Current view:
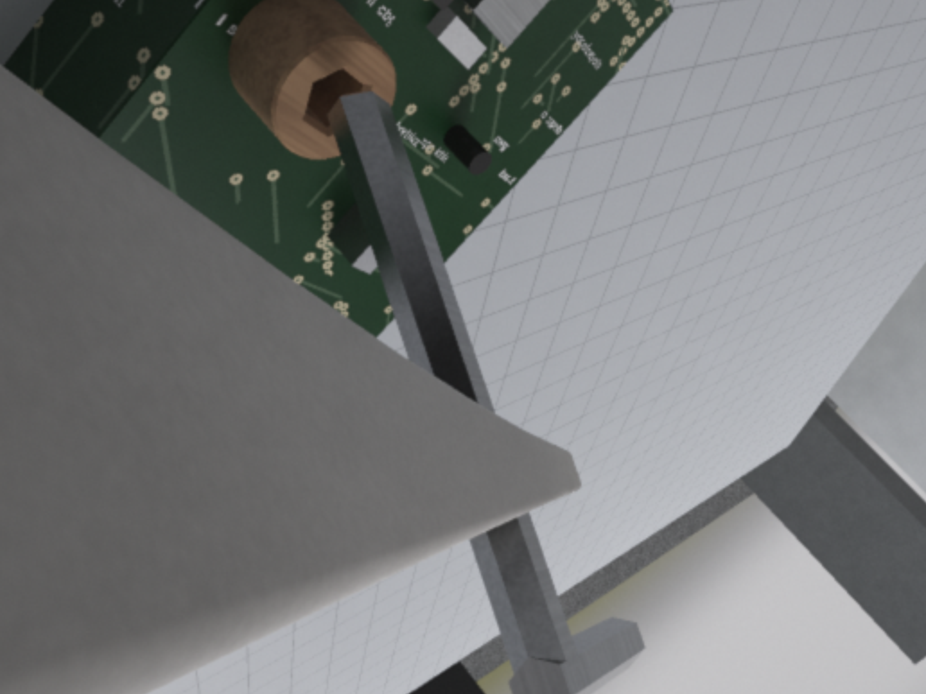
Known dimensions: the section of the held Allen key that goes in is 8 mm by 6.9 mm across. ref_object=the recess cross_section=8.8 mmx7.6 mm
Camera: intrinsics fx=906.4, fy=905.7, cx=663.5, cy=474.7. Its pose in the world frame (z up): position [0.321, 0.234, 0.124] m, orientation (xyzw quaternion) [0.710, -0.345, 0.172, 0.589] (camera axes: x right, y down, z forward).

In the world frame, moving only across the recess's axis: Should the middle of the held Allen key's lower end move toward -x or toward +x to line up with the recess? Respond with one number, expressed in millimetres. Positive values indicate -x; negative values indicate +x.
2

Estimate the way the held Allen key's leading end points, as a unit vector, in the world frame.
[0.40, 0.07, -0.91]

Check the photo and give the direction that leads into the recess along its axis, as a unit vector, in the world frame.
[0.00, 0.00, -1.00]

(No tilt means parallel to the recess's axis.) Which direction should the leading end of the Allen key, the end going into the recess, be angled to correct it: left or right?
left

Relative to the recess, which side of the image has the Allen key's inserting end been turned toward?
Right

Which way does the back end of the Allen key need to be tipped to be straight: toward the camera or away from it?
The back end needs to be tipped toward the camera.

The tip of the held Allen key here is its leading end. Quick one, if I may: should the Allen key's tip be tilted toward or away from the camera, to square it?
Away

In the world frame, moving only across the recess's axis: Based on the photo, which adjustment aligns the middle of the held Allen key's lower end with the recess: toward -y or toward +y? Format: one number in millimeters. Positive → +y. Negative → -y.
-2

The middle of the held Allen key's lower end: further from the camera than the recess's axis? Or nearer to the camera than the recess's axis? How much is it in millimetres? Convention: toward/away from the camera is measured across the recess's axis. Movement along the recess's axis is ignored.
Nearer, 3 mm

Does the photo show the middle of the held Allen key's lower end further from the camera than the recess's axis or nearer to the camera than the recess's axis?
Nearer

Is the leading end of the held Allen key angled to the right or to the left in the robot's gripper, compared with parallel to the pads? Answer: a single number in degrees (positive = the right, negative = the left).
0

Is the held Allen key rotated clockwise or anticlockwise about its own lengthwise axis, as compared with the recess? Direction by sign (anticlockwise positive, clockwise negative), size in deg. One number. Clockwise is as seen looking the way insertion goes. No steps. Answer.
1

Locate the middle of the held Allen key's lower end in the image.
(357, 106)

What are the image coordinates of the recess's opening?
(338, 102)

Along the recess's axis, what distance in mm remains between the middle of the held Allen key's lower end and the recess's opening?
5 mm

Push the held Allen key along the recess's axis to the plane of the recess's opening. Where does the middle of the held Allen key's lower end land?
(336, 83)
